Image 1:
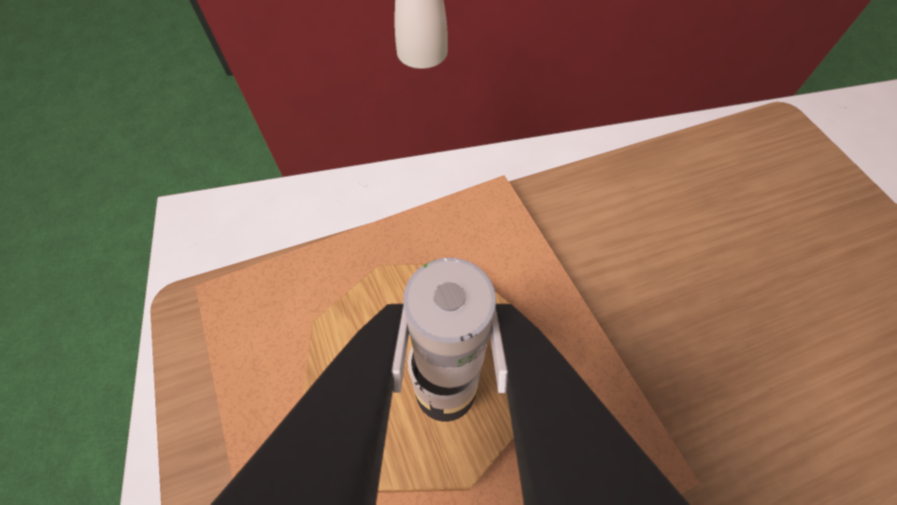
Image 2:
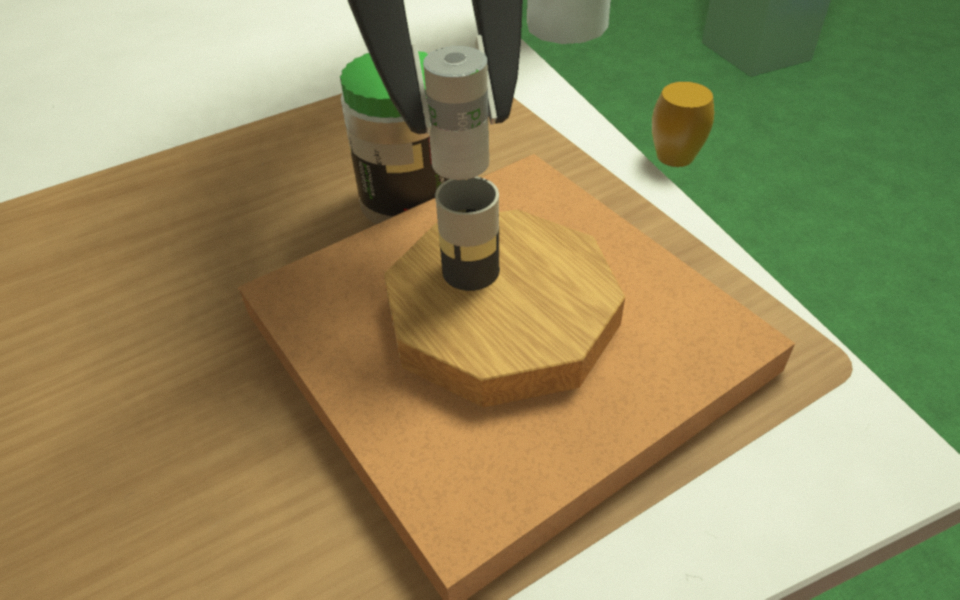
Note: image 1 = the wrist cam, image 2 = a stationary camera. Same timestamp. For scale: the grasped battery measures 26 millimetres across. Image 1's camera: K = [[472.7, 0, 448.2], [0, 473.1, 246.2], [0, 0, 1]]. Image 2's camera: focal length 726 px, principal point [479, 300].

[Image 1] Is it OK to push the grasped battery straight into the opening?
No. Move the grasped battery 1.8 mm left and 1.6 mm away from the camera. Then guide it straight in.
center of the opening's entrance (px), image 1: [444, 361]
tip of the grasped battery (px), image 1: [449, 352]
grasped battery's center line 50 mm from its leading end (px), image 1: [449, 297]
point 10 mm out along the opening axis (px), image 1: [444, 353]
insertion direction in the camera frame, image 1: [0.00, 0.50, 0.87]
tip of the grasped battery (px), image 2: [460, 163]
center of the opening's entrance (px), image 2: [467, 194]
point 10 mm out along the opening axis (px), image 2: [466, 177]
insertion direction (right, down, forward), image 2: [0.03, 0.70, 0.71]
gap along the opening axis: 16.8 mm
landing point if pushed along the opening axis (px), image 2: [462, 193]
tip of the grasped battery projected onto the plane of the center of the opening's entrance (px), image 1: [449, 365]
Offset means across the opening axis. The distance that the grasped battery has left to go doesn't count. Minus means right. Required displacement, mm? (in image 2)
-2.0 mm
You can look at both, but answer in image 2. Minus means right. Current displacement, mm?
2.0 mm
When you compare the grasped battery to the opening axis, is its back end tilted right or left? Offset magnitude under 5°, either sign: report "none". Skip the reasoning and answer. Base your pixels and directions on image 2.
none
